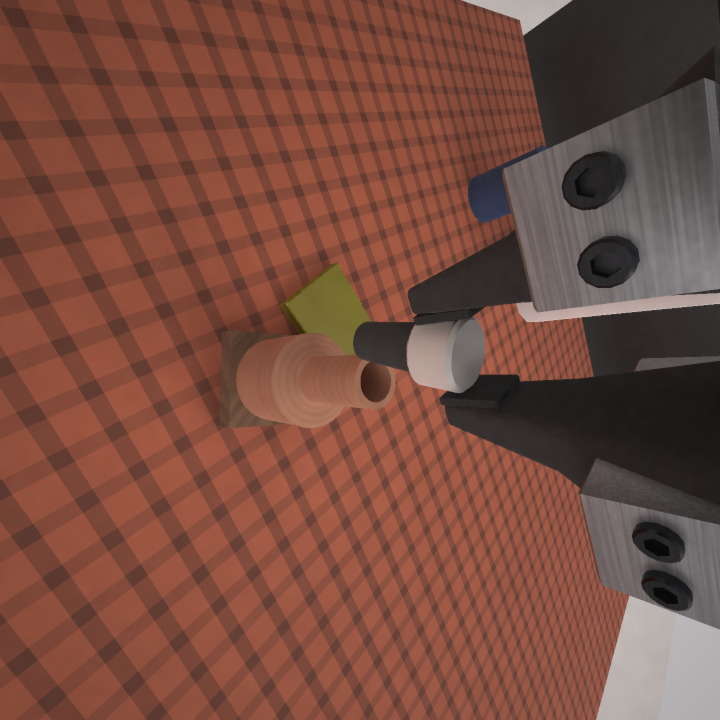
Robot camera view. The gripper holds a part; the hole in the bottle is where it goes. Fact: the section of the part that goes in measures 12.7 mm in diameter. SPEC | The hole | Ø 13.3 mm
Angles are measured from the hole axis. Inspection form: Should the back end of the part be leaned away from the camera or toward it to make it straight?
The back end should be leaned 6° toward the camera.
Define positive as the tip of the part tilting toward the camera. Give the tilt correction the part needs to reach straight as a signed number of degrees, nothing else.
-6
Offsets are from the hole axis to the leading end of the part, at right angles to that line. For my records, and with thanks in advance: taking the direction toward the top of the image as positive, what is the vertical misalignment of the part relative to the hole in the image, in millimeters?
+12 mm
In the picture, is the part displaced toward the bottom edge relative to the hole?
No
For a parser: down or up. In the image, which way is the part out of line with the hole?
up
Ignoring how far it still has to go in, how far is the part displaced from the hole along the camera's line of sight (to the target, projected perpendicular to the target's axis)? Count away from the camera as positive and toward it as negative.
-10 mm
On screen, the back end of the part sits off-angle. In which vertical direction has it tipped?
Down
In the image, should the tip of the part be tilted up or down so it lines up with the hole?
down
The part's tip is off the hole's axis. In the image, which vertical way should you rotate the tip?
Down
